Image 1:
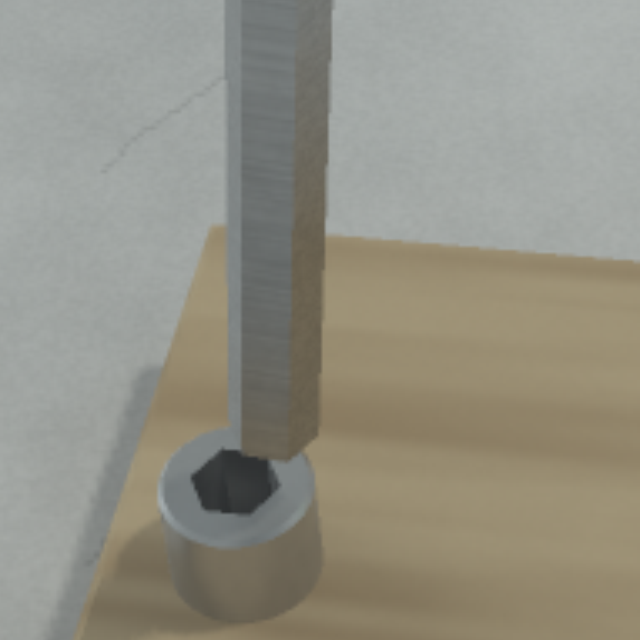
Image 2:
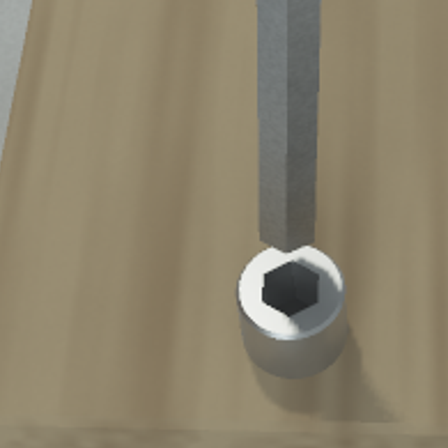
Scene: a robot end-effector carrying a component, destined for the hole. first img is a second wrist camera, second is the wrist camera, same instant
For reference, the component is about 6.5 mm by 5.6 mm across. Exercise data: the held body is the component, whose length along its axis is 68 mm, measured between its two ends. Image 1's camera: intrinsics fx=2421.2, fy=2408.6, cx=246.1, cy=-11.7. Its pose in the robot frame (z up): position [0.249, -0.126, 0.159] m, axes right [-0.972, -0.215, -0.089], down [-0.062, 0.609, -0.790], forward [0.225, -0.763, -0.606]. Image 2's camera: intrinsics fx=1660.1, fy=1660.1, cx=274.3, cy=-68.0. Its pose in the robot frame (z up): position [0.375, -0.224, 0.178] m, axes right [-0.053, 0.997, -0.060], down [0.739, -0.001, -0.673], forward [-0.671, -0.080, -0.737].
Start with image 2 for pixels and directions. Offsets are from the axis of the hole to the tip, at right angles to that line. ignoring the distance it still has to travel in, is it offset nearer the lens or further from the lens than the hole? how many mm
further from the lens, 3.2 mm
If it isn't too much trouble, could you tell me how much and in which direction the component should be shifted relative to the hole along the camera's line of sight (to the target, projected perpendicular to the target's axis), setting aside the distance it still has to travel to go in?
3.2 mm toward the camera
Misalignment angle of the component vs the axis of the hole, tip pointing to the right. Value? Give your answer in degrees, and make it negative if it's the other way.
-4
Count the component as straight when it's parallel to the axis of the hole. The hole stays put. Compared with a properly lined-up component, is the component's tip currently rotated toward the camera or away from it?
The tip is rotated 5° toward the camera.
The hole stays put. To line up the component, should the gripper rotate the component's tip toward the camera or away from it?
Rotate the tip 5° away from the camera.
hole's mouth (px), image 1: [235, 481]
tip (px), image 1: [273, 430]
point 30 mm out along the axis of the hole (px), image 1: [192, 171]
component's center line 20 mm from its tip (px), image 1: [275, 238]
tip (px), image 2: [287, 231]
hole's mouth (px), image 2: [290, 288]
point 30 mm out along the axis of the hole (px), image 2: [272, 116]
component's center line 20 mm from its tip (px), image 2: [288, 98]
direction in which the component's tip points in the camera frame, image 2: [0.00, 0.75, 0.67]
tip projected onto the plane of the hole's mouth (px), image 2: [290, 260]
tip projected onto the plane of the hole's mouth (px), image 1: [280, 485]
